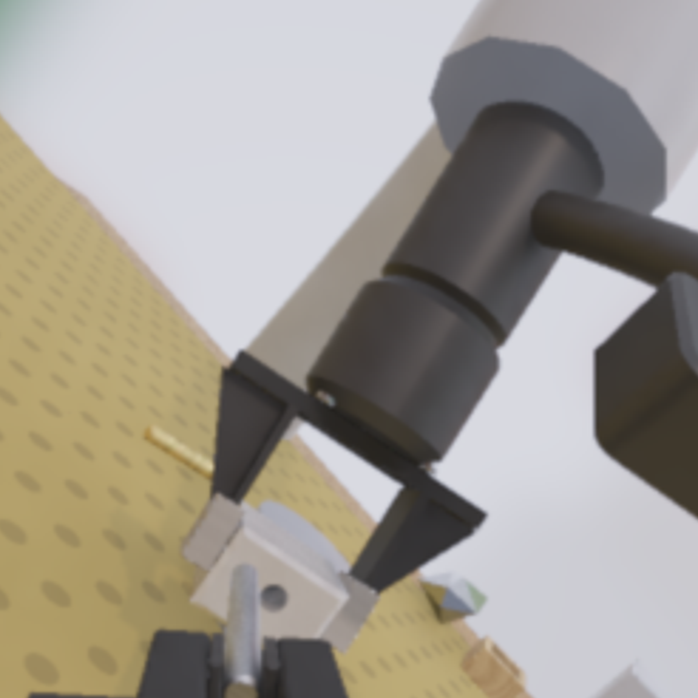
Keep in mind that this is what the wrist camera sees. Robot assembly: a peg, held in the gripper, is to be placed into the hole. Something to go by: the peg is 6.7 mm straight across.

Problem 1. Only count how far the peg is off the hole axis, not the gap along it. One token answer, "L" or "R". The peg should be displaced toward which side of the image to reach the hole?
R
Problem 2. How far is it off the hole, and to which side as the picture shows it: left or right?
8 mm to the left
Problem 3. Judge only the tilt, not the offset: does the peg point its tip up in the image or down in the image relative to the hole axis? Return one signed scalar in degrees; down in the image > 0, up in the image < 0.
-2
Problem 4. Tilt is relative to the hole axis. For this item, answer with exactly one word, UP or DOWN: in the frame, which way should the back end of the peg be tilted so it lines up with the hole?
UP
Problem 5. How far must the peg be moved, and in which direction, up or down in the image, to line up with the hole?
12 mm down
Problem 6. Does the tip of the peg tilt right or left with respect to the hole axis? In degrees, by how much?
Right, 1°
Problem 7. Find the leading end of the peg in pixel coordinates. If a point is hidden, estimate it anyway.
[244, 575]
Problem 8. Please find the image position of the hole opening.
[273, 598]
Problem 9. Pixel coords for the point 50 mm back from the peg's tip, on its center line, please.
[242, 652]
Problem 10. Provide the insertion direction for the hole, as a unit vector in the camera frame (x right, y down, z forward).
[-0.06, -0.23, 0.97]
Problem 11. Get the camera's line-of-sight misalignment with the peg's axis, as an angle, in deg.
16°
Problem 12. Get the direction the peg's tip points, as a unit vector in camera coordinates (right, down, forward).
[-0.04, -0.26, 0.96]
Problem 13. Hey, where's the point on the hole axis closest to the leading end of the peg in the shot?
[278, 624]
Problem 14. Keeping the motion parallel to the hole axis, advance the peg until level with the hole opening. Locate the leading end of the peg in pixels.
[243, 554]
